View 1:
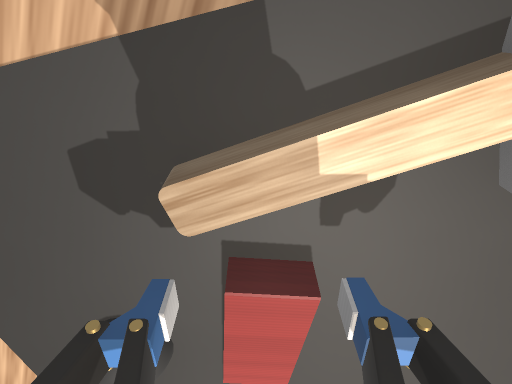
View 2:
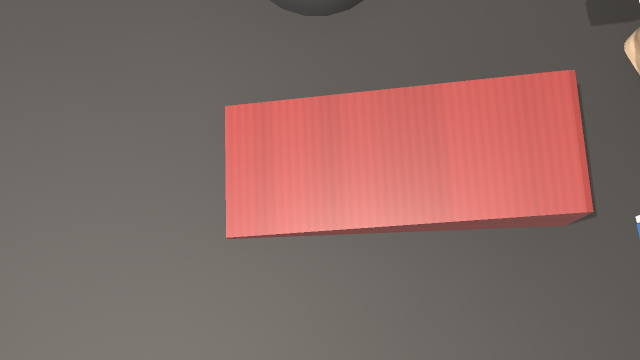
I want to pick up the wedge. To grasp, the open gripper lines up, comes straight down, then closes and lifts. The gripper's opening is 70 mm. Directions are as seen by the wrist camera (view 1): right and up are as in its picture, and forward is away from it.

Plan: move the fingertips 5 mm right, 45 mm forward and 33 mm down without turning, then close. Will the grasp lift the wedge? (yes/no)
yes

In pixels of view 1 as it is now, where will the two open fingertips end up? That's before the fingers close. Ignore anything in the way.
(206, 323) and (327, 322)

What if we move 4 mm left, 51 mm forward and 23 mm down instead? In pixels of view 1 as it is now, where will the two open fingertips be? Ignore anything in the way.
(191, 303) and (309, 302)

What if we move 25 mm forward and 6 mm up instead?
(189, 264) and (326, 263)

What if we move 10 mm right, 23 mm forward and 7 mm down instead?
(208, 291) and (347, 290)

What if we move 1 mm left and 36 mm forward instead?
(193, 270) and (320, 269)

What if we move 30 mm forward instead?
(191, 273) and (323, 272)
